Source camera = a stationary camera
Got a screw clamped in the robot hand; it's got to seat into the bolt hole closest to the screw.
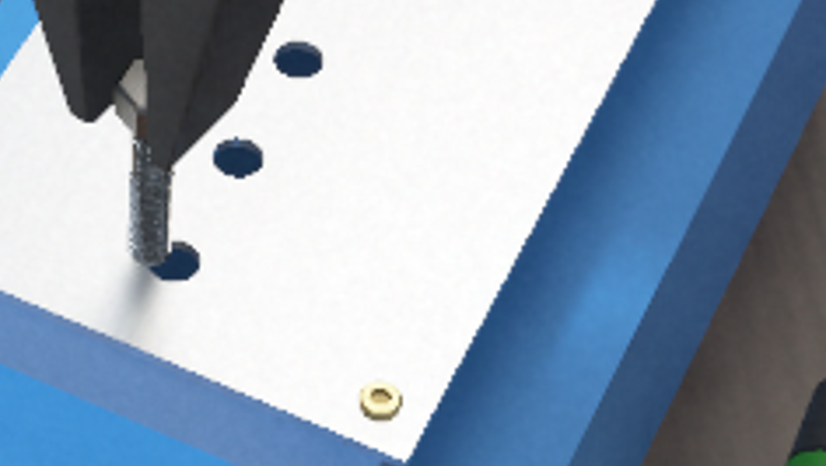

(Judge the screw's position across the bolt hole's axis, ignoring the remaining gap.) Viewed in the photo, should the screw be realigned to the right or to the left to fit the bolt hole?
Right
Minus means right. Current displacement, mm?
2.9 mm
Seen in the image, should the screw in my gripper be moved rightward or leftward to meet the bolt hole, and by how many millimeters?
Rightward, 2.9 mm
